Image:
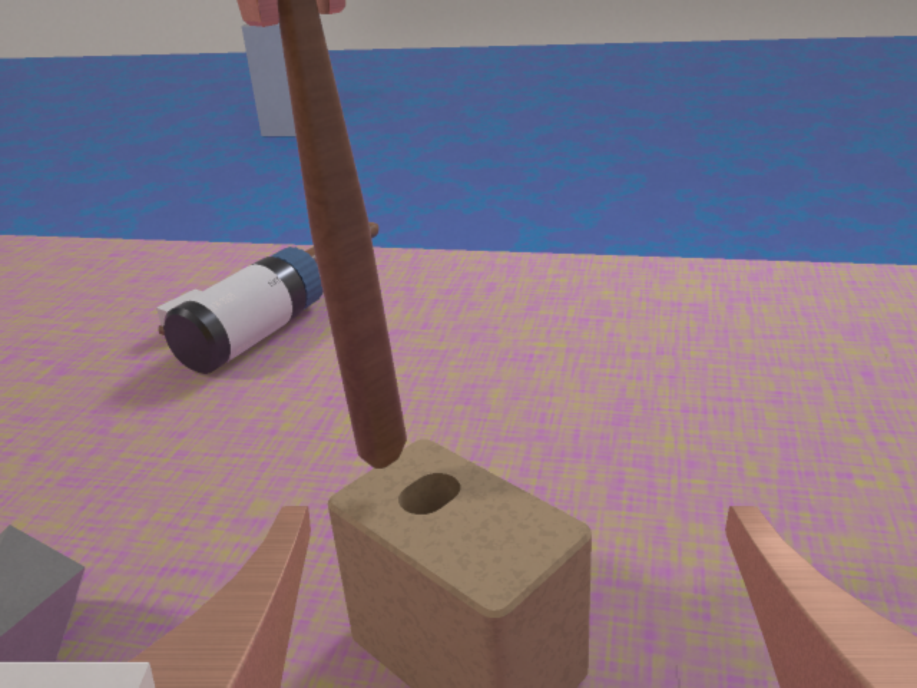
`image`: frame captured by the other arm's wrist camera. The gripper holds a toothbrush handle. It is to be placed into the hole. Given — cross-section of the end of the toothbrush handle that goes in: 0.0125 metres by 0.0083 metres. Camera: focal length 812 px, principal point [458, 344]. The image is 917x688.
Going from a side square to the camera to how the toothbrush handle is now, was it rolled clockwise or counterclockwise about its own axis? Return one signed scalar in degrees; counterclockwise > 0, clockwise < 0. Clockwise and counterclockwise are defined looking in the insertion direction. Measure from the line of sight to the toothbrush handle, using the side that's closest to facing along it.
35.1
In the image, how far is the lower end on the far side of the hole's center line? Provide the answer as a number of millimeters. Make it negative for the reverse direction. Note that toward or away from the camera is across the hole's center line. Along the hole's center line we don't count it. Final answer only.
4.2
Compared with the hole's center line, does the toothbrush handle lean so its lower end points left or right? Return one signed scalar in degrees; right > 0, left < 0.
2.8
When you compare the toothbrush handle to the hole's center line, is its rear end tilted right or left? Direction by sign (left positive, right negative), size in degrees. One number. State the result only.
2.8
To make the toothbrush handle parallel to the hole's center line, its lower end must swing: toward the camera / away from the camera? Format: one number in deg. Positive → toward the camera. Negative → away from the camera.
-2.9
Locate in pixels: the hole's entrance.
[429, 493]
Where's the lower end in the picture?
[385, 459]
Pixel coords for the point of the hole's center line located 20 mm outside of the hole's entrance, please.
[422, 423]
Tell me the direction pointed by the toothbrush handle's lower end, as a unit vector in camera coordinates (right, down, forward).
[0.12, 0.88, 0.45]
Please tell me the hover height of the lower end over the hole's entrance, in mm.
8.1 mm
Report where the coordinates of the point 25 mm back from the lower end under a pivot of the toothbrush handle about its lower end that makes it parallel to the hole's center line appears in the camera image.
[372, 368]
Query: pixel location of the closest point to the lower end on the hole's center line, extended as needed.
[426, 465]
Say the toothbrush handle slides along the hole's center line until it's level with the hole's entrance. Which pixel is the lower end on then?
[388, 486]
